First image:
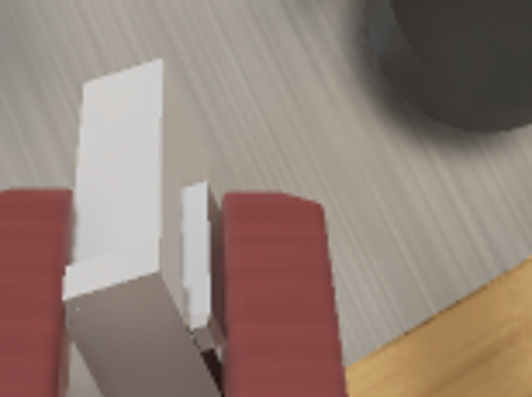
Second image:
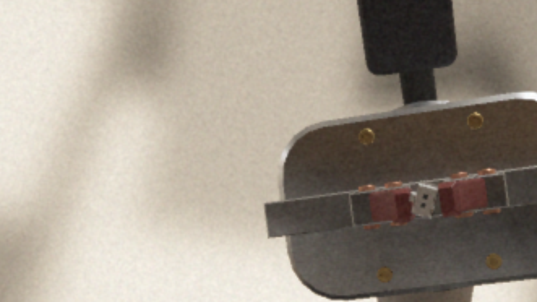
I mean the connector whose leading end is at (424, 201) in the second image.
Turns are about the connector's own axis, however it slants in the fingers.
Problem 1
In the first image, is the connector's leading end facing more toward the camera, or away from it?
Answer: Away

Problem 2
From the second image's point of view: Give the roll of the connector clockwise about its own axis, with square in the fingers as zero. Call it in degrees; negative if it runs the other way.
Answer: 22

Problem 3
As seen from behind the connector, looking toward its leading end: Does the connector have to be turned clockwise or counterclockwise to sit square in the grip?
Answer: Clockwise

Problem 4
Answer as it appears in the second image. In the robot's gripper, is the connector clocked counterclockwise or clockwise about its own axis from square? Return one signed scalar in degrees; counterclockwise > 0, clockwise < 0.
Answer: -22
